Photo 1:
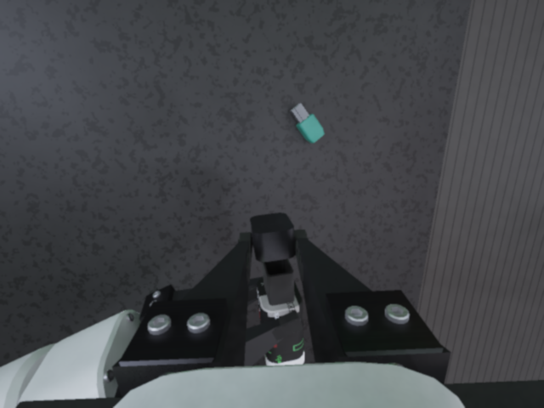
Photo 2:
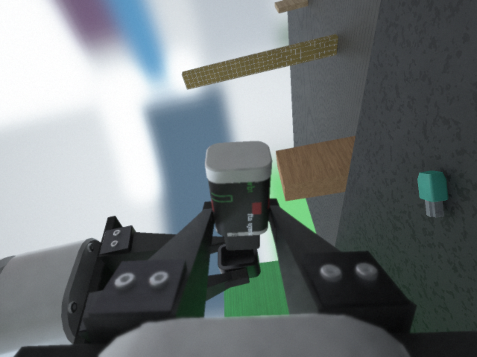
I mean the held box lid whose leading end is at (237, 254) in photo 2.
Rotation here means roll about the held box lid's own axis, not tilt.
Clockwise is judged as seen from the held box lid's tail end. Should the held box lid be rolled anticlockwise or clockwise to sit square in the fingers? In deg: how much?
Clockwise, 7°
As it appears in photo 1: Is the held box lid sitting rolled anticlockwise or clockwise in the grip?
Anticlockwise
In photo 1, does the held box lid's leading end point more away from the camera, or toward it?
Away
